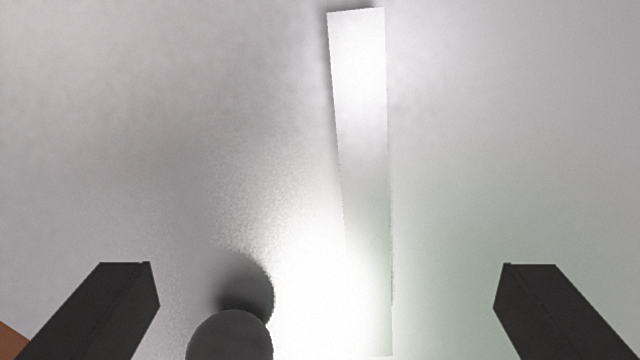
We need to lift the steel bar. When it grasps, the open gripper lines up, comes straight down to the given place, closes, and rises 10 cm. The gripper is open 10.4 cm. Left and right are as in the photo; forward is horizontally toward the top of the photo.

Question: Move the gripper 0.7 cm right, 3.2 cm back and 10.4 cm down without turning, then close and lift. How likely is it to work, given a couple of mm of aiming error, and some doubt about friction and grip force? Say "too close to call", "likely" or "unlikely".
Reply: likely

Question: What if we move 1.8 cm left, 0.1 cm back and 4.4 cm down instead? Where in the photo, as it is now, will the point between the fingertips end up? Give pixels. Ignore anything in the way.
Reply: (281, 214)

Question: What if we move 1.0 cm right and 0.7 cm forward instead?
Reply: (359, 266)
